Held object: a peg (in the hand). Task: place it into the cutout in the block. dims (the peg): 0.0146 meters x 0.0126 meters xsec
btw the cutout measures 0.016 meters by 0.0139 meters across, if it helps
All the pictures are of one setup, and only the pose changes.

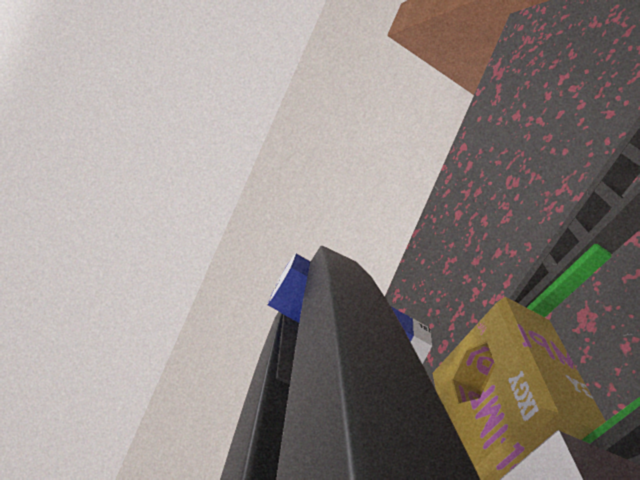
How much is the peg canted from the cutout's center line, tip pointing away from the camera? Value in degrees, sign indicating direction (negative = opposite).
-4

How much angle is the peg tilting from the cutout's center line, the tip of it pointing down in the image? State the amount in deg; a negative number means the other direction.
3

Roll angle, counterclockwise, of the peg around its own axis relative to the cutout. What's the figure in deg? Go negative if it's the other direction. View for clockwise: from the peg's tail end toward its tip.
0

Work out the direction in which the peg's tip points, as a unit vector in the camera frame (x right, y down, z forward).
[0.86, 0.49, 0.12]

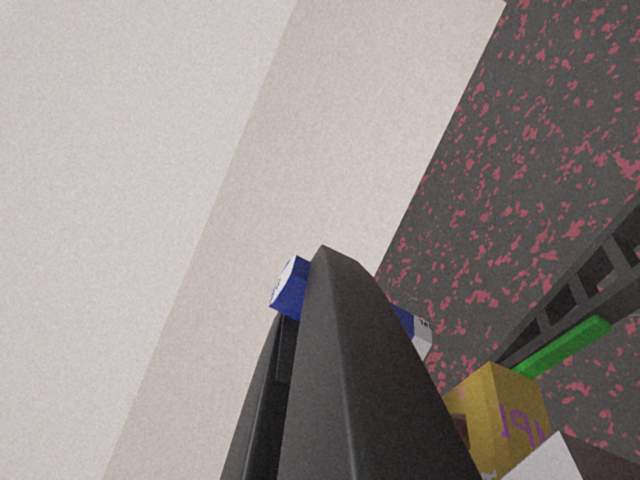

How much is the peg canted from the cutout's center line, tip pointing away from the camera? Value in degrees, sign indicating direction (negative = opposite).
-3

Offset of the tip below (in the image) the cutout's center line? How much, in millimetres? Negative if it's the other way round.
-18.1

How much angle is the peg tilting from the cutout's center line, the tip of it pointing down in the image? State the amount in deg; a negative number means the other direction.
3

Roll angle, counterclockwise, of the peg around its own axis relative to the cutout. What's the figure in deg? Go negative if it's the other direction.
2

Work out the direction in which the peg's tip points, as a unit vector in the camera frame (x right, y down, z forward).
[0.87, 0.46, 0.19]

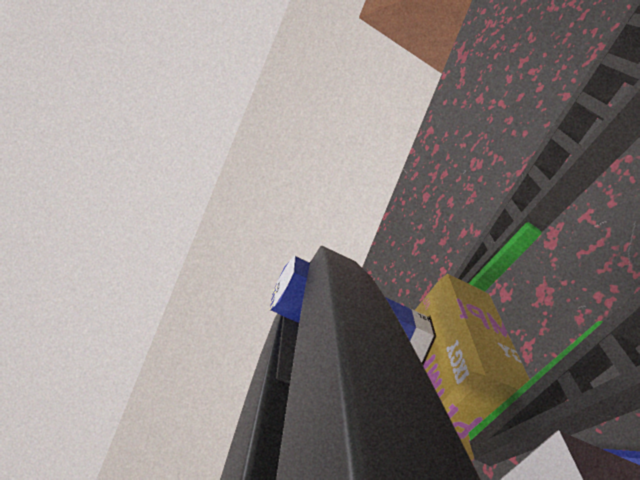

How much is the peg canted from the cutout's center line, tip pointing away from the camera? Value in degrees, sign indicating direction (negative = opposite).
0

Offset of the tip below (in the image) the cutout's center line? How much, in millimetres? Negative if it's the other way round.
-0.4

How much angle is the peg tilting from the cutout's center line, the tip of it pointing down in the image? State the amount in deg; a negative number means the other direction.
0

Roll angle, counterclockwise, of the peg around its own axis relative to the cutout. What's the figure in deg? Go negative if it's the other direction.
0

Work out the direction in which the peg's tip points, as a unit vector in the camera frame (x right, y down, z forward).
[0.88, 0.42, 0.24]

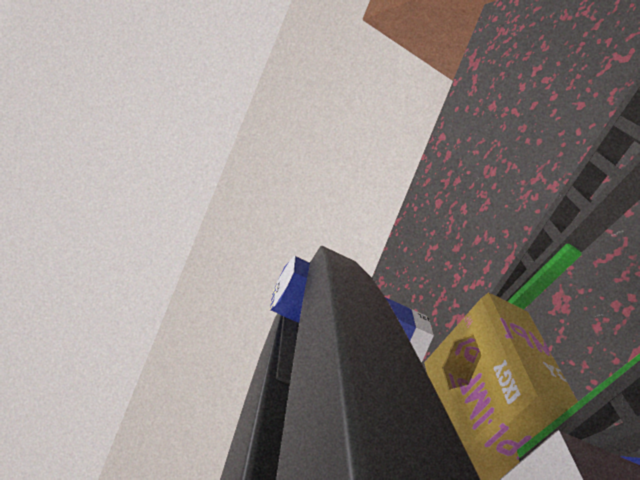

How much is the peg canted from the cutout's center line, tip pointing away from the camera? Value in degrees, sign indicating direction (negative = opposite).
0

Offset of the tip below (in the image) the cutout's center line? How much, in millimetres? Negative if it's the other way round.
0.0

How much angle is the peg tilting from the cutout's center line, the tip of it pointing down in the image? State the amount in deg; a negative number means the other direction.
0

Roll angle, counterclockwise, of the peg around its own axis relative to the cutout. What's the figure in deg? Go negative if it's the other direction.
0

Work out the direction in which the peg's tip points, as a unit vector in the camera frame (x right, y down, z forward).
[0.88, 0.42, 0.24]

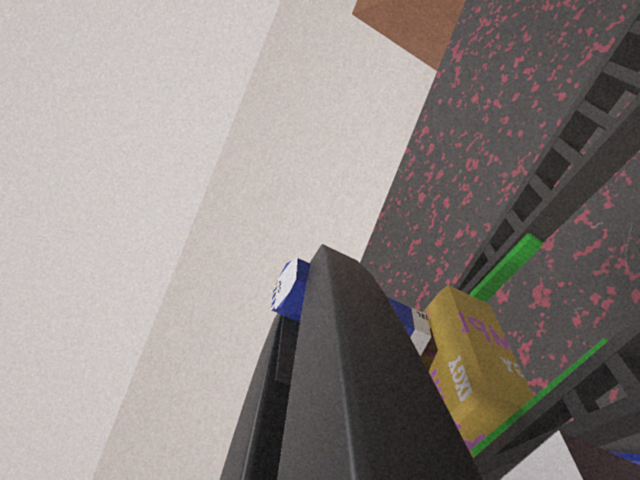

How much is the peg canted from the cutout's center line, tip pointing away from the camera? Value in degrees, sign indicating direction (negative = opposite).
4

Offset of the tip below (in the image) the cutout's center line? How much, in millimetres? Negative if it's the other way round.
-4.2

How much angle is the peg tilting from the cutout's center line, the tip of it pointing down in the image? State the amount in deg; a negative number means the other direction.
-1

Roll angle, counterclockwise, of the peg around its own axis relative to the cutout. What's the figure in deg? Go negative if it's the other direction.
-10

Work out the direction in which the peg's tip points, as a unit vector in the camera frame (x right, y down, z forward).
[0.86, 0.40, 0.33]

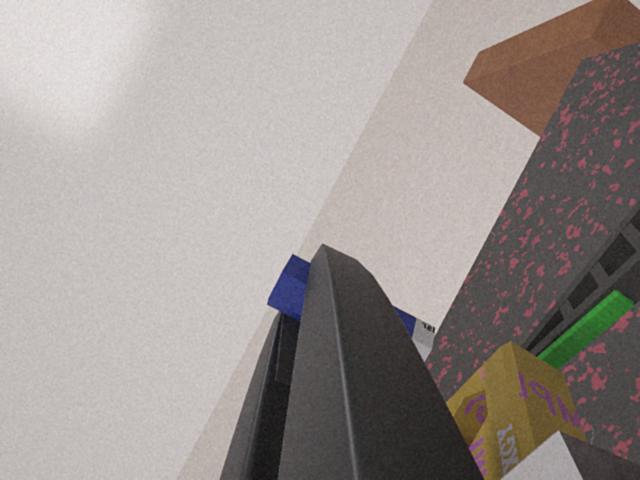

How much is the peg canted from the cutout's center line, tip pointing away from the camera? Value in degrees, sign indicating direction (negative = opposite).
-3

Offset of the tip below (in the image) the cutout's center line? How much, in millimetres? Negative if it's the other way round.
-8.2

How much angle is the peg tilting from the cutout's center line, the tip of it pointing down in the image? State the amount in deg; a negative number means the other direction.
-4

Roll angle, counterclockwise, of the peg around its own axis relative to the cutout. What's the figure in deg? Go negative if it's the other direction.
-13

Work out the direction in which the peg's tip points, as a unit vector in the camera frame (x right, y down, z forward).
[0.89, 0.46, -0.01]

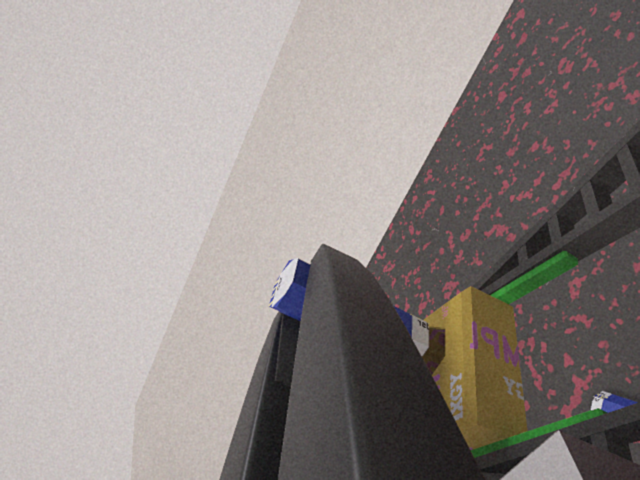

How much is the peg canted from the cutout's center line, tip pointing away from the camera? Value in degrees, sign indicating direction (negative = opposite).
3

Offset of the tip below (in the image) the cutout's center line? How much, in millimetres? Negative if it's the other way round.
-0.3

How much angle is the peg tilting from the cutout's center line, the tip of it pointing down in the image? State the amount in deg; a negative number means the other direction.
2

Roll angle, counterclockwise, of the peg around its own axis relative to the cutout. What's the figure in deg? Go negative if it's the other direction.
1

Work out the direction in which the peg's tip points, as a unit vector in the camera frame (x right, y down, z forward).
[0.85, 0.44, 0.29]
